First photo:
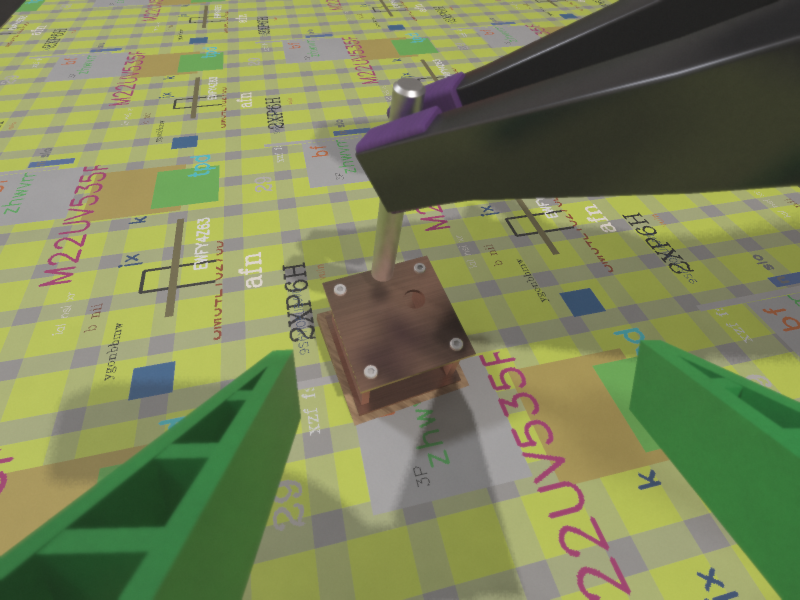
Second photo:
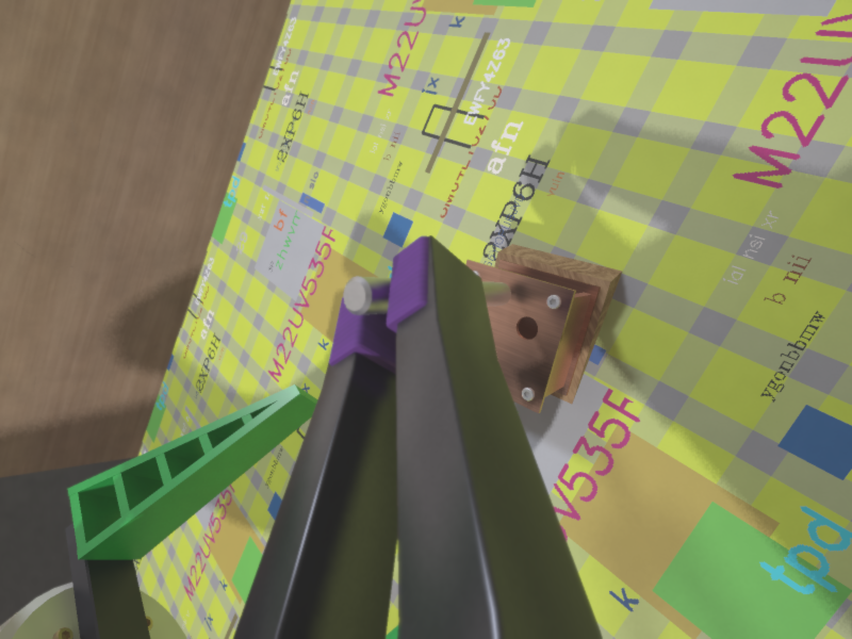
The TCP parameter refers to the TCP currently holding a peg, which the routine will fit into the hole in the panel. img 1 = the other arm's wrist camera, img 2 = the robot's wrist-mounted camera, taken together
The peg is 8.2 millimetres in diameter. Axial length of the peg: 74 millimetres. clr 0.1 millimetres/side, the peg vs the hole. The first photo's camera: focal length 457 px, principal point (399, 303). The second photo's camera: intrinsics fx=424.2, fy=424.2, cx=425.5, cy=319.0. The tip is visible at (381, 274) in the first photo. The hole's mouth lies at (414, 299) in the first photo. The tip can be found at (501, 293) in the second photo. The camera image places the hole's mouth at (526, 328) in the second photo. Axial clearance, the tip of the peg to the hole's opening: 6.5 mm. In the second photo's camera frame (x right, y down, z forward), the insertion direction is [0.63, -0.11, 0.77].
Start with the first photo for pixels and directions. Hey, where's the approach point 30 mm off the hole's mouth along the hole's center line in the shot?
(425, 251)
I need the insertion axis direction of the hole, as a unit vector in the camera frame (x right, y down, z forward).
[-0.09, 0.51, 0.86]
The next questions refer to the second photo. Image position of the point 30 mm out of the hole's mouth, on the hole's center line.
(482, 340)
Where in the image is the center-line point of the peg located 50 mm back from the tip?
(419, 295)
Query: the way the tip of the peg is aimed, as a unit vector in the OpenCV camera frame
[0.57, -0.06, 0.82]
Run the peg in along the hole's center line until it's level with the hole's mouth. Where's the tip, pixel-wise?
(510, 292)
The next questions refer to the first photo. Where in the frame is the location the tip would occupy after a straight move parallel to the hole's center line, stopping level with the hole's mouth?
(380, 283)
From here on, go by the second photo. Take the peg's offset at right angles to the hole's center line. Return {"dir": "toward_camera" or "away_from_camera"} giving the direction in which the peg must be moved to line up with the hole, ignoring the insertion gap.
{"dir": "toward_camera"}
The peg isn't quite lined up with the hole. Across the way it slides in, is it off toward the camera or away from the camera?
away
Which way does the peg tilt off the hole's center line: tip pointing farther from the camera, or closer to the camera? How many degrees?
farther, 5°
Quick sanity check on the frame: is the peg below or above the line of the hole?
Above
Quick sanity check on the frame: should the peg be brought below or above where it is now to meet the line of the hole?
Below
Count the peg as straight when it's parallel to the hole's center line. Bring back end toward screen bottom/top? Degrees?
Toward screen bottom, 2°
